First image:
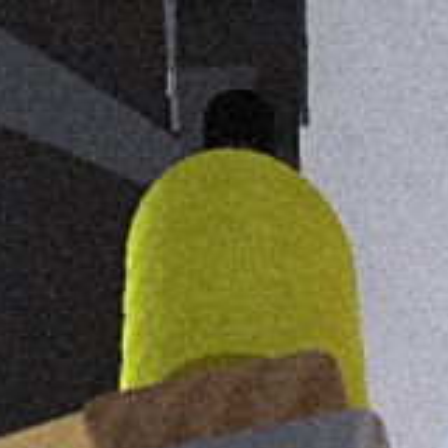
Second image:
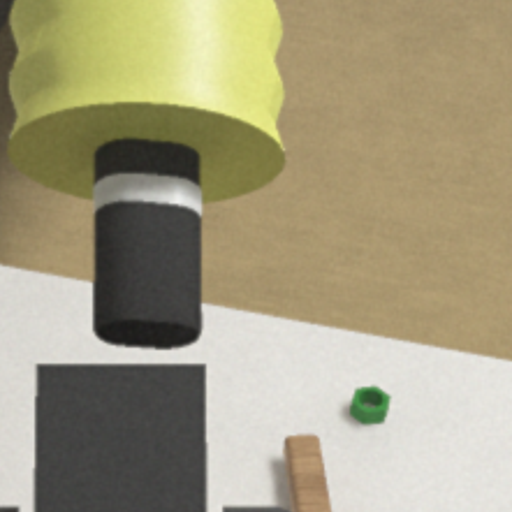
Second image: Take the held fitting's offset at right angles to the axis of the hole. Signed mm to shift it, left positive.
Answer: 2.5 mm
